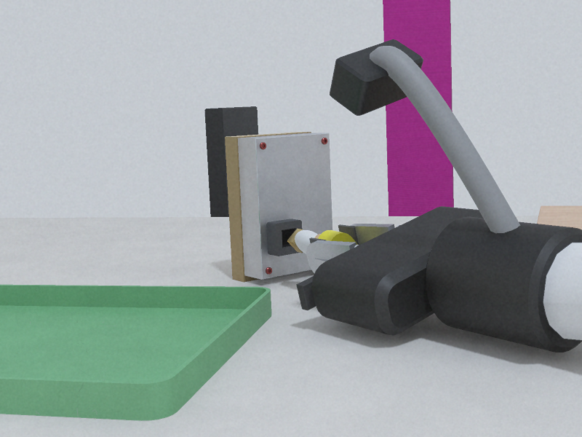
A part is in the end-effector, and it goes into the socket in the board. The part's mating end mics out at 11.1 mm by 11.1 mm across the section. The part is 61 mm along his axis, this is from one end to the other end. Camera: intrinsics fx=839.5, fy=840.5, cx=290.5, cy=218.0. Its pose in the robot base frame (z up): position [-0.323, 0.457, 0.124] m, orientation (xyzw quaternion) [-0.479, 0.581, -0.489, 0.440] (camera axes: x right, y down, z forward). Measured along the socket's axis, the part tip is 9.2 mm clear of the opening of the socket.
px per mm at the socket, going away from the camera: 1.1

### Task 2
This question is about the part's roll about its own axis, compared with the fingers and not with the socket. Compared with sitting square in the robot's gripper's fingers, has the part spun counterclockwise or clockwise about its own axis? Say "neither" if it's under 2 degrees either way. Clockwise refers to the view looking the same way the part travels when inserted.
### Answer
counterclockwise

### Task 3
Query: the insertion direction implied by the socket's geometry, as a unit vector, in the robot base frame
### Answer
[0.88, 0.48, 0.00]
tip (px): [292, 239]

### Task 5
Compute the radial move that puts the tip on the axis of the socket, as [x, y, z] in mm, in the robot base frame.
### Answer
[2.0, -3.6, -0.7]
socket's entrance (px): [289, 238]
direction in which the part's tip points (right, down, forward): [-0.51, -0.10, 0.85]
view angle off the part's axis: 32.1 degrees

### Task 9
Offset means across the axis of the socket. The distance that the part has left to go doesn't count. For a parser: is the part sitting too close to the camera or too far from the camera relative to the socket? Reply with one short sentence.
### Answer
It is too close to the camera.

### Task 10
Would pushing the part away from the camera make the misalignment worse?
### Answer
No
